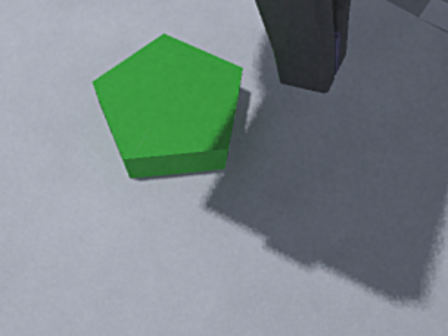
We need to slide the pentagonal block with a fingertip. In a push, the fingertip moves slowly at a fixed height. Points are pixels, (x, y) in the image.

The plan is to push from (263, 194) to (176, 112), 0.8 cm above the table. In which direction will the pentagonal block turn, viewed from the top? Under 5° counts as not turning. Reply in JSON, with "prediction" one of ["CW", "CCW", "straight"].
{"prediction": "straight"}
